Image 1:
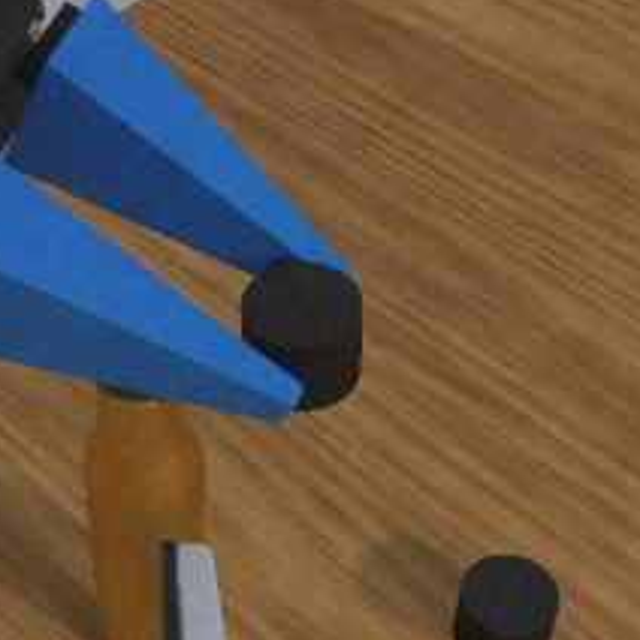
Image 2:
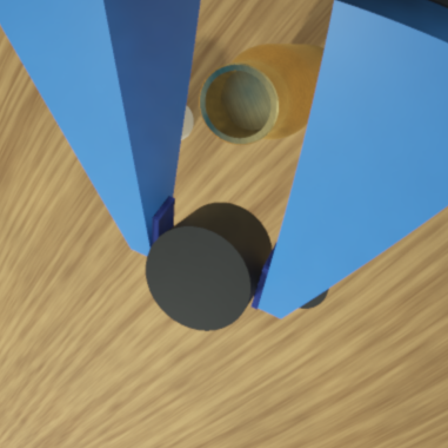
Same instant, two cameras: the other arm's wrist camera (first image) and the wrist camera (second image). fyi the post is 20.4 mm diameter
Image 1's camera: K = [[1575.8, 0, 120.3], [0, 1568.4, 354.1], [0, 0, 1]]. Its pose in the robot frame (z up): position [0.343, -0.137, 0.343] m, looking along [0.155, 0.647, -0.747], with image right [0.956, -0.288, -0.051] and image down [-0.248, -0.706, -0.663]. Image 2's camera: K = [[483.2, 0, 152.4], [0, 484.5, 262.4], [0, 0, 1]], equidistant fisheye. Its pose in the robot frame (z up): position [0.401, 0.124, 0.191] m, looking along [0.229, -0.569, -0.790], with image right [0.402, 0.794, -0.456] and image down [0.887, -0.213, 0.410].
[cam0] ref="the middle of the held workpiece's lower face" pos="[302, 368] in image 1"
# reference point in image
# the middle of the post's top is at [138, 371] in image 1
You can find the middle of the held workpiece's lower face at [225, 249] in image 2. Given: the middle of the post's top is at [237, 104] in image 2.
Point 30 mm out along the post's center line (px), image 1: [132, 277]
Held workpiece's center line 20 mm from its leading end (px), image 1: [301, 304]
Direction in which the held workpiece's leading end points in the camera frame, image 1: [0.10, 0.67, 0.74]
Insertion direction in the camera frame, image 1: [0.05, 0.66, 0.75]
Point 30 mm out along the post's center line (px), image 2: [188, 124]
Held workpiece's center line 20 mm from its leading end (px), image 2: [195, 280]
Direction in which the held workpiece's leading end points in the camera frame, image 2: [0.45, -0.37, 0.81]
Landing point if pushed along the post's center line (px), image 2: [232, 241]
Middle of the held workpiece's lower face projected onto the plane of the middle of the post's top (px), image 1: [301, 384]

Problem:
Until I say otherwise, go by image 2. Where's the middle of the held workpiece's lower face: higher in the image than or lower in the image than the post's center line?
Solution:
Lower

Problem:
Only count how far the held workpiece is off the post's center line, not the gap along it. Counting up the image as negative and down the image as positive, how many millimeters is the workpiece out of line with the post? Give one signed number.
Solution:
+36 mm

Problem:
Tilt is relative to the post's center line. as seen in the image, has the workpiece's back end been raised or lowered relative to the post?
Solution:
it's been raised.

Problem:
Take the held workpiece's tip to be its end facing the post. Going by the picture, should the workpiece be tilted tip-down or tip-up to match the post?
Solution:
tip-up

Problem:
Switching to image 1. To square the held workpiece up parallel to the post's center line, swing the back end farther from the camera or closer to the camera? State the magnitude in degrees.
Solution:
Closer, 1°

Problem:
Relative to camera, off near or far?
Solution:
Near

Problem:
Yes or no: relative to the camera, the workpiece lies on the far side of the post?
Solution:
No
